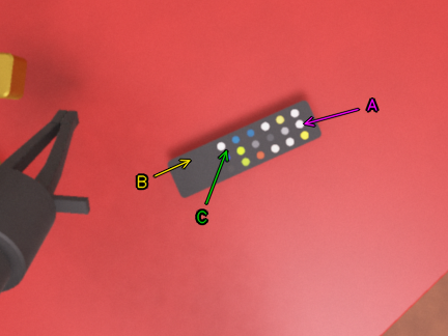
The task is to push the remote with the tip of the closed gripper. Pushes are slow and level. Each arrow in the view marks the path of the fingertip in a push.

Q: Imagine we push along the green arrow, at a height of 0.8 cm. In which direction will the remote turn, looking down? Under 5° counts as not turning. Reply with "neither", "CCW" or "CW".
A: CW
